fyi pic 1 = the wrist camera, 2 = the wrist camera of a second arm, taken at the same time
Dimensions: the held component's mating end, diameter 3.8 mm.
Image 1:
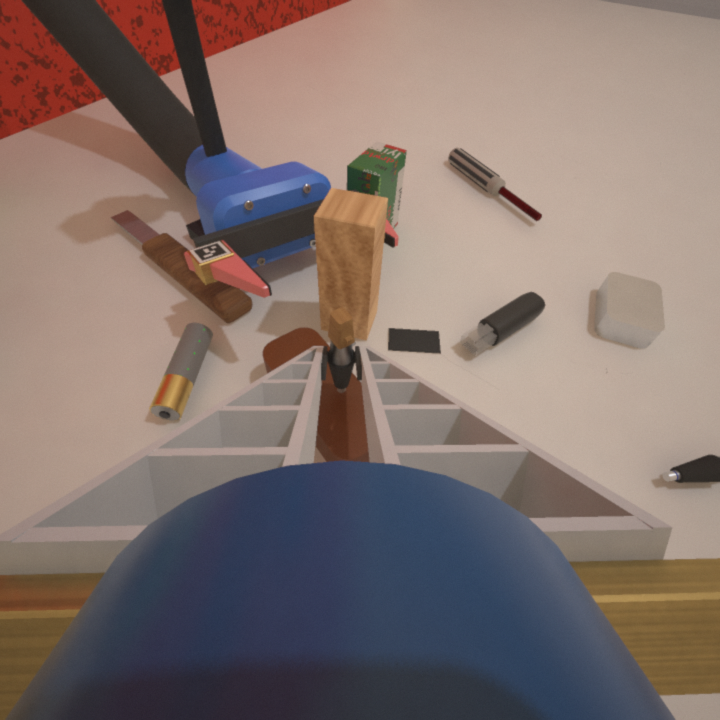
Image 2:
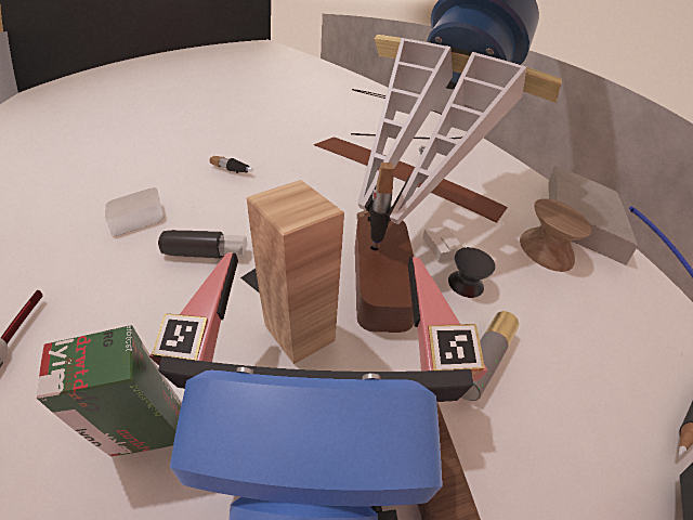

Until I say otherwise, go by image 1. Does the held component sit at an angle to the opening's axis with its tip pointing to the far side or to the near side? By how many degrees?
0.0°
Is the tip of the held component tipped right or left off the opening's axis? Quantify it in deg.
0.0°
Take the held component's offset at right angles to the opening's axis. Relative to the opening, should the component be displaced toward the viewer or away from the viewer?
Away from the viewer
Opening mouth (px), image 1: (341, 386)
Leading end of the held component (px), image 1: (341, 389)
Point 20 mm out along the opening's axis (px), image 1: (341, 359)
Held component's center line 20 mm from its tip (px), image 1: (341, 362)
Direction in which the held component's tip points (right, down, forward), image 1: [-0.03, 0.61, 0.79]
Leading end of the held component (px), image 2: (375, 245)
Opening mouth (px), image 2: (374, 248)
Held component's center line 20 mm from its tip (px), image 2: (380, 215)
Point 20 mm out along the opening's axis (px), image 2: (378, 217)
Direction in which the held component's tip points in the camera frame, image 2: [-0.05, 0.77, 0.63]
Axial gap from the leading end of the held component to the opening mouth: 0.4 mm
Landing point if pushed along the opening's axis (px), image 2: (375, 246)
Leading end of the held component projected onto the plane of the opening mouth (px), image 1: (341, 389)
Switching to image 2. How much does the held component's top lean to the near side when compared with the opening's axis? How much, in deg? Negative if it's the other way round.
0.0
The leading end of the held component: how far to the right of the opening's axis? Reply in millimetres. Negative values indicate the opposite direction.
+0.6
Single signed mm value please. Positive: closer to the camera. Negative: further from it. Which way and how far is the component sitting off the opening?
-1.5
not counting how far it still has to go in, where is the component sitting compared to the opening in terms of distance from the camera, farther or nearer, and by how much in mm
farther, 1.5 mm
